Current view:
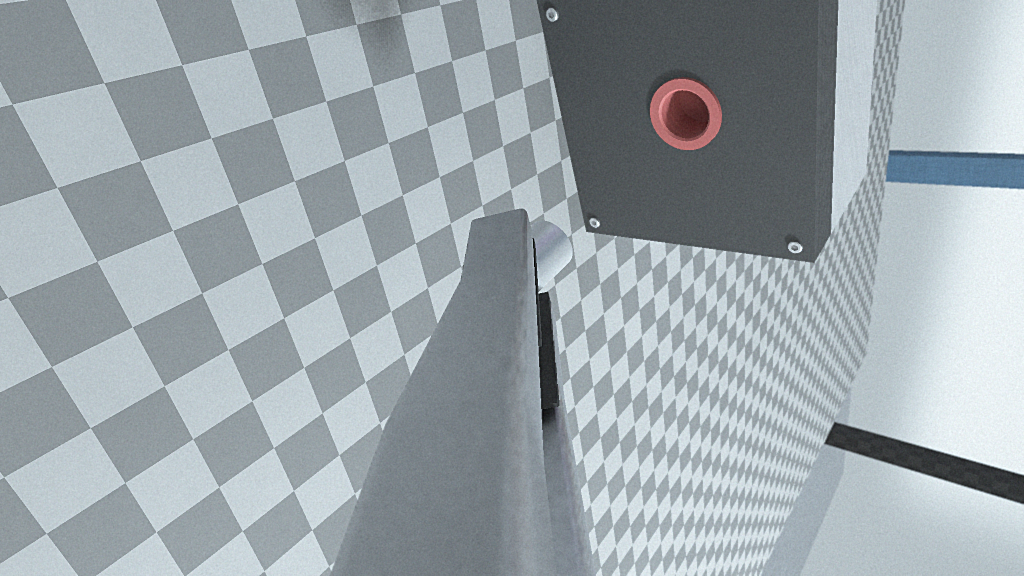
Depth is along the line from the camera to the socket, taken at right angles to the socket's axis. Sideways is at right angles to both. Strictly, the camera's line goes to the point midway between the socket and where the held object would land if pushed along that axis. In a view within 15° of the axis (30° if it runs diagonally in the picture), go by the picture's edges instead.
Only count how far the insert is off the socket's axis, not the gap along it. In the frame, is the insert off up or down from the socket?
down
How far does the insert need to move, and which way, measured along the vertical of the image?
0.9 mm toward the top
